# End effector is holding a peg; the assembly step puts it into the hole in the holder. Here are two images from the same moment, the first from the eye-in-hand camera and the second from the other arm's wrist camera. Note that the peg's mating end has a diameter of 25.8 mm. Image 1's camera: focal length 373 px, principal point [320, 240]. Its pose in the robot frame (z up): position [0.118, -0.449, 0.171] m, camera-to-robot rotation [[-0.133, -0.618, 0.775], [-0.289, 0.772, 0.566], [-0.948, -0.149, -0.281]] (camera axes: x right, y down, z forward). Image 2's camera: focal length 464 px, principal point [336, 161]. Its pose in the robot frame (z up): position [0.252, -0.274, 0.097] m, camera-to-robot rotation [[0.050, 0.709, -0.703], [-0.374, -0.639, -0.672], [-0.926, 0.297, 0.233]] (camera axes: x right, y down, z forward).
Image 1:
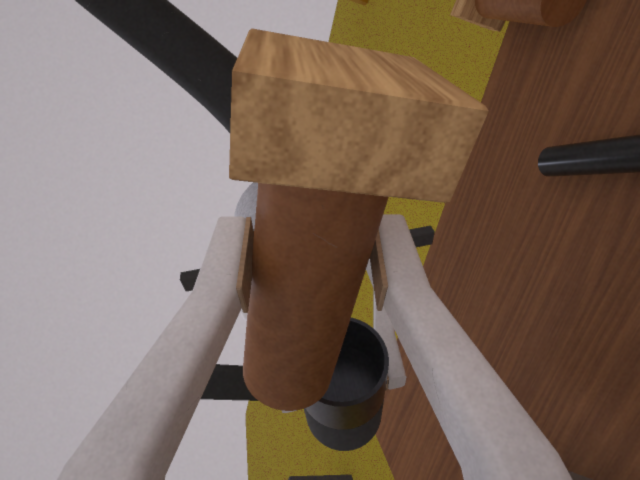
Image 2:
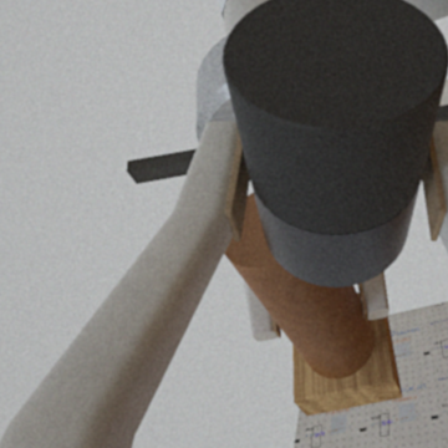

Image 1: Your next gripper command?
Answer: Swing the peg's rear end 15° left and 8° to the near side, pivoting on its tip. Shift the peg 16.7 mm right and 7.0 mm to the far side. Then push it straight in.
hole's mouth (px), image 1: [340, 357]
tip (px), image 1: [287, 368]
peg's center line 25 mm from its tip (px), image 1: [299, 309]
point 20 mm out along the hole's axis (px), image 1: [338, 325]
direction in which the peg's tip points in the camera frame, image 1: [-0.17, 0.80, 0.57]
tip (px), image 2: [268, 222]
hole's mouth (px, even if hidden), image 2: [335, 217]
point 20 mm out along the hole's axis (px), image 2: [335, 259]
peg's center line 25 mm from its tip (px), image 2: [299, 275]
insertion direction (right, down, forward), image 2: [0.00, -0.62, -0.78]
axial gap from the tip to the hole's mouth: 12.9 mm
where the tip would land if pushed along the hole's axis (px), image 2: [261, 193]
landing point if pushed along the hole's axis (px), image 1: [293, 387]
